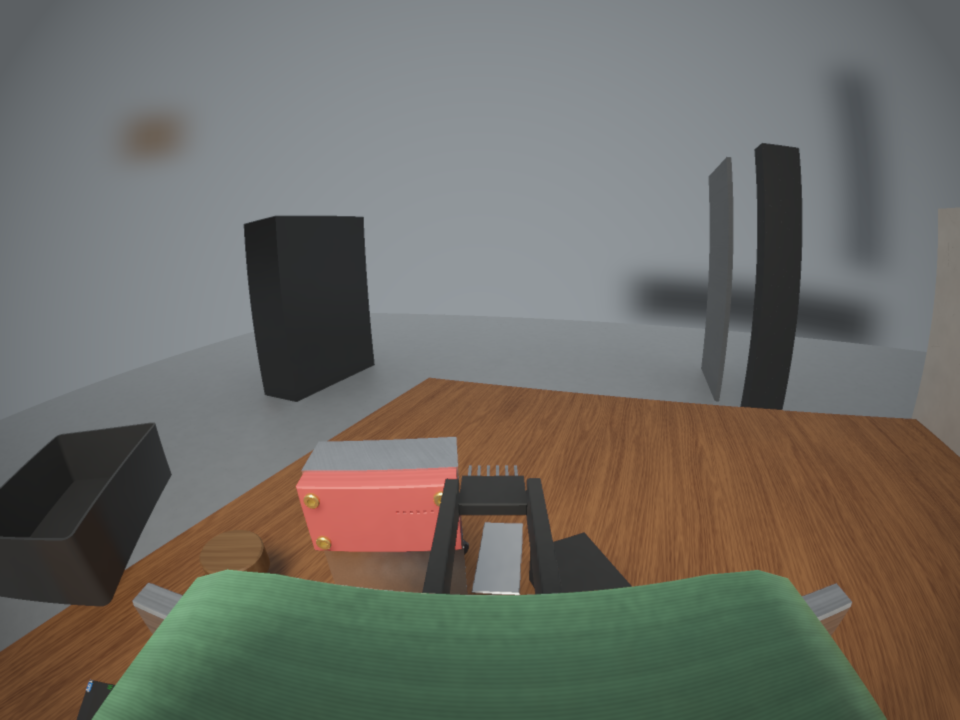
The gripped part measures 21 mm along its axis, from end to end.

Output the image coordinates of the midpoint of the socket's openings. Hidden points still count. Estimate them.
[414, 512]
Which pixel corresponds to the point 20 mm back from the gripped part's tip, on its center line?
[492, 507]
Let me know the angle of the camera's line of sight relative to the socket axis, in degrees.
37 deg
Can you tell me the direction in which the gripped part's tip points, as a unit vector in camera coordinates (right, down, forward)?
[0.03, -0.25, 0.97]
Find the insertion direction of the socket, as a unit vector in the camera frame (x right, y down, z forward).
[-0.08, -0.27, 0.96]
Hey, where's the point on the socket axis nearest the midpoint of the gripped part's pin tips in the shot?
[411, 551]
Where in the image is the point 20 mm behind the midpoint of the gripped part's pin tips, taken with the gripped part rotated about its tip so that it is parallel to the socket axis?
[501, 508]
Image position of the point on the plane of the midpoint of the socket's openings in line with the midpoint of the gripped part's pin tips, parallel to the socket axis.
[485, 433]
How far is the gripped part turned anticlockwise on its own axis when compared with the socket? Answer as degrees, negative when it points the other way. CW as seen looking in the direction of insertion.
-1
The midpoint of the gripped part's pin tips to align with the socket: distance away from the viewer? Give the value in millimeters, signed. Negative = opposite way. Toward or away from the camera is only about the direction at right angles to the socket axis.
32
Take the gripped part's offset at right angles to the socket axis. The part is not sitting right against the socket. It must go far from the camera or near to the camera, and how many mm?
Far from the camera, by 32 mm.
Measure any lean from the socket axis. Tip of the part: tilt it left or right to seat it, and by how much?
Left by 6°
